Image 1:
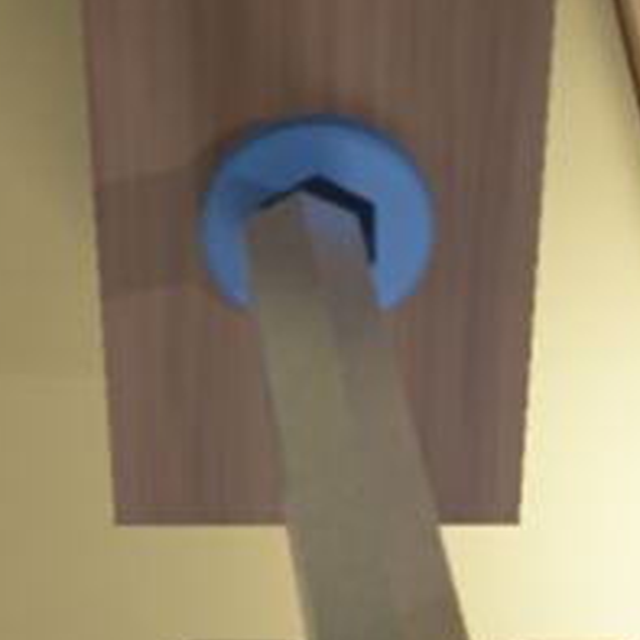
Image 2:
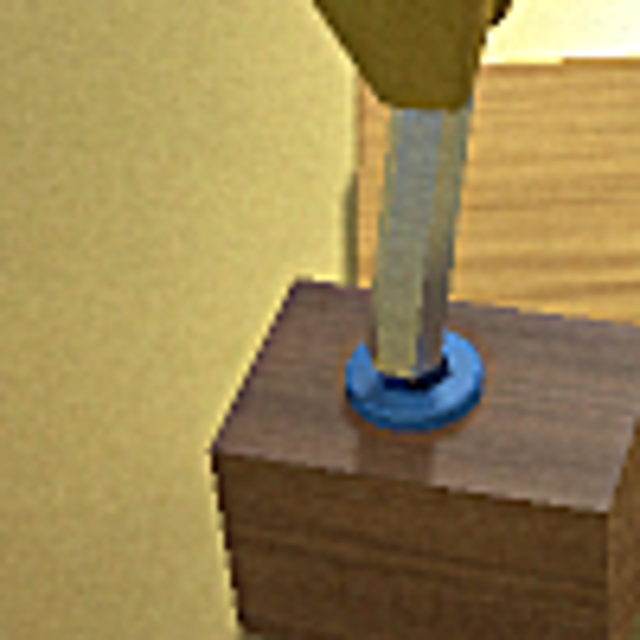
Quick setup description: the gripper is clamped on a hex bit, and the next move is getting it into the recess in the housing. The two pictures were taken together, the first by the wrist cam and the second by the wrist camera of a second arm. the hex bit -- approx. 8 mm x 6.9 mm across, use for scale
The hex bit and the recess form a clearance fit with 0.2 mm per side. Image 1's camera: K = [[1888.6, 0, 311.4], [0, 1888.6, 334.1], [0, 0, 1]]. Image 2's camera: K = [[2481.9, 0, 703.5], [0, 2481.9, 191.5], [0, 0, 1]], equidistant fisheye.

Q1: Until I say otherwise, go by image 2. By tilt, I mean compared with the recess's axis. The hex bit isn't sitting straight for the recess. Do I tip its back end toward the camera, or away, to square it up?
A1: Toward
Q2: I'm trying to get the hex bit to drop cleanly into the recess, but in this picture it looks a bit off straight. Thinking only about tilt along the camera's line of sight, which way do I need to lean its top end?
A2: Toward the camera
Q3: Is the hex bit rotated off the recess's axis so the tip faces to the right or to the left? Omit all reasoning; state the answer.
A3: left
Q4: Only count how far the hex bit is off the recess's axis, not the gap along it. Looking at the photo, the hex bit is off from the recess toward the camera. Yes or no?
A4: Yes
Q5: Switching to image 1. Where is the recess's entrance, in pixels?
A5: x=317, y=235
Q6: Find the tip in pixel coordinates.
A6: x=297, y=241
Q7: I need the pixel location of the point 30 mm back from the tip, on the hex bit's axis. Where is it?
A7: x=375, y=593
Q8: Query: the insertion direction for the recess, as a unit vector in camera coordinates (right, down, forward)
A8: [0.00, -0.50, 0.87]
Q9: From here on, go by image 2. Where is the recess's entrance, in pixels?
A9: x=413, y=369
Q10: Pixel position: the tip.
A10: x=403, y=360
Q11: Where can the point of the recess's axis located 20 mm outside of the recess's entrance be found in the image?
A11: x=400, y=214
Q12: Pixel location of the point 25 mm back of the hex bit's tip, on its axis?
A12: x=426, y=150
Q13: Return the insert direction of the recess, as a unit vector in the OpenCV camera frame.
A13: [-0.01, 0.79, 0.61]
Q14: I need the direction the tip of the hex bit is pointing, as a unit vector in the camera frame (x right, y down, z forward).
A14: [-0.16, 0.84, 0.52]
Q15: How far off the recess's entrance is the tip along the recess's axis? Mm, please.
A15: 2.1 mm
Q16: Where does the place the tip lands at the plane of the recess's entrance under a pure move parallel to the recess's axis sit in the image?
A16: x=404, y=375
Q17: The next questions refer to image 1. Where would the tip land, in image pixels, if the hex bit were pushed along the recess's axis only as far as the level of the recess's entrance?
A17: x=298, y=226
